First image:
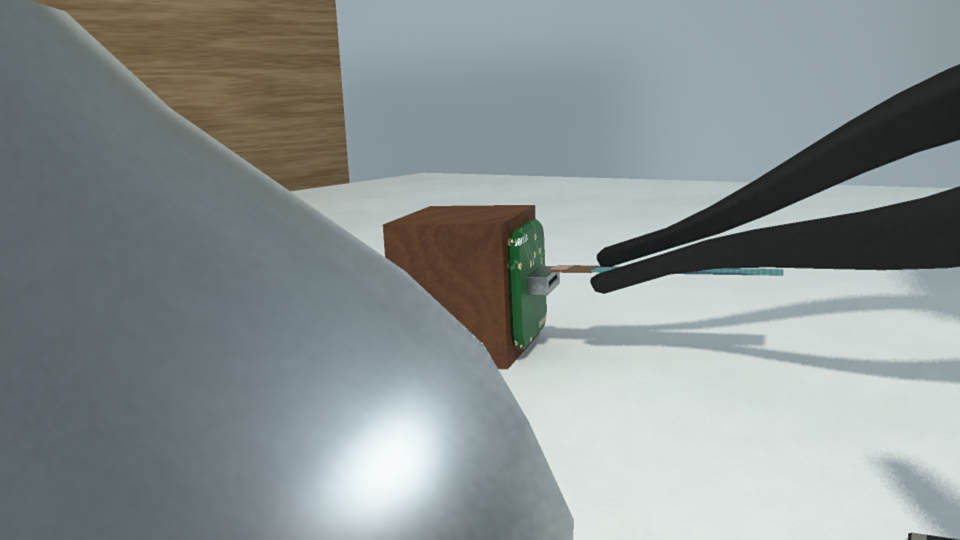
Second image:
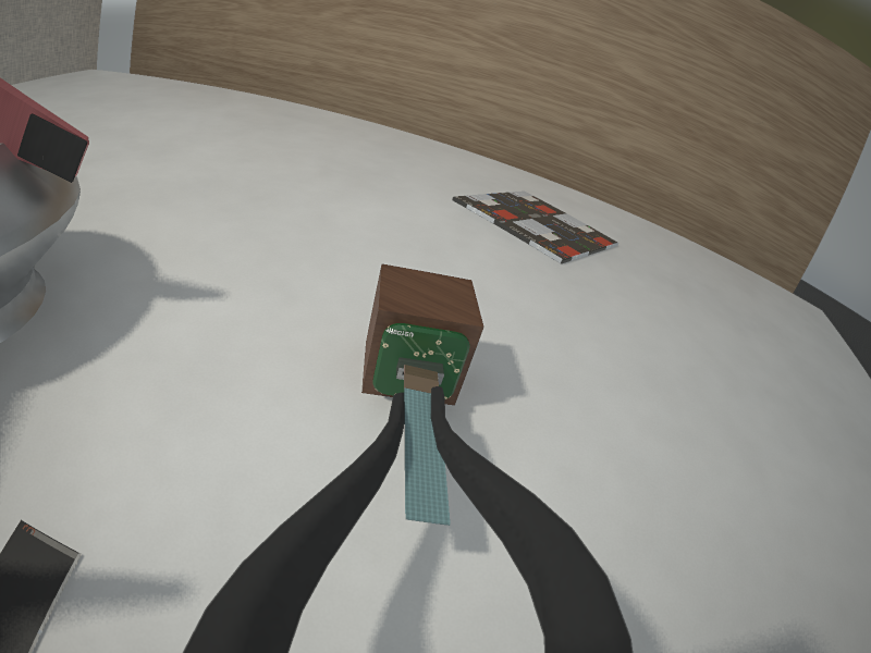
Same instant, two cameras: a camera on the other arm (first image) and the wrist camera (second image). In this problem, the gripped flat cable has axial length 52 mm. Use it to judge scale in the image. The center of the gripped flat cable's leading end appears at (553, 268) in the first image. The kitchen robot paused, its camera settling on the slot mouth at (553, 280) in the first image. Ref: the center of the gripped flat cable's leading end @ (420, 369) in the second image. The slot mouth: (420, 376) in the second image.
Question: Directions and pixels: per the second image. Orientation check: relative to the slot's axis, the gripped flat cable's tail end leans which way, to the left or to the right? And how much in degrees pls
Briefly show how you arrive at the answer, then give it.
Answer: Tip at (420, 369)
50 mm back along its center line: (427, 513)
If it were straight, that would be at (430, 513)
The difference has a component of 2.8 px to the left
At about 4.47 px/mm, that's 2.8 / 4.47 = 0.6 mm
Its tail end leans asin(0.6 / 50) = 1° that way, so its tip points to the right
Answer: Left, 1°
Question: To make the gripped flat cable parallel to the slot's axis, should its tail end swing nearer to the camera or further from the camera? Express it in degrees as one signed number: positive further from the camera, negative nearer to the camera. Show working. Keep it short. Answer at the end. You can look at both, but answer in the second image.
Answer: Tip at (420, 369)
50 mm back along its center line: (427, 513)
If it were straight, that would be at (430, 513)
The difference has a component of 0.2 px further from the camera
At about 2.29 px/mm, that's 0.2 / 2.29 = 0.1 mm
Its tail end leans asin(0.1 / 50) = 0° that way
Answer: 0
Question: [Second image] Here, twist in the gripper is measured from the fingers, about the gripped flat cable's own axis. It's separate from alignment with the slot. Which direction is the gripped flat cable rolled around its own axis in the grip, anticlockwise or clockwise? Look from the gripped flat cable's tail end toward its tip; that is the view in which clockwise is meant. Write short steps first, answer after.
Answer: Across its tip, its midline runs from (404, 365) to (437, 373)
Square in the fingers, that would run from (404, 372) to (437, 366)
So it's rolled about 29° clockwise
Answer: Clockwise
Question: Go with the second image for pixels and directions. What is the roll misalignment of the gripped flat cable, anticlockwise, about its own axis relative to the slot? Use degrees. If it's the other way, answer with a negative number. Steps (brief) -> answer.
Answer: Across its tip, its midline runs from (404, 365) to (437, 373)
Matched to the slot, that would run from (403, 366) to (437, 371)
So it's rolled about 6° clockwise
Answer: -6
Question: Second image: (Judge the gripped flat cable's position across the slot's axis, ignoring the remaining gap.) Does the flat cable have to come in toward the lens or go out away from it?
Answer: out
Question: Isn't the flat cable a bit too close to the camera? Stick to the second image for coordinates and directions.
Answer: Yes
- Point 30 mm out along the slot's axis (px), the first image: (680, 282)
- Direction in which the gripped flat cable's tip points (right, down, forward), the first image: [-0.95, -0.02, 0.30]
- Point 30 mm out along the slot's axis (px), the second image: (425, 453)
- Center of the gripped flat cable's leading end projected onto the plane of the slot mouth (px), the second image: (420, 368)
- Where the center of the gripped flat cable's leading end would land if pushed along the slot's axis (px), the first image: (552, 268)
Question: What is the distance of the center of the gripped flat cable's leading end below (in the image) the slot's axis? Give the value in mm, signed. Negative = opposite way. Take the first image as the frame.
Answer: -2.8
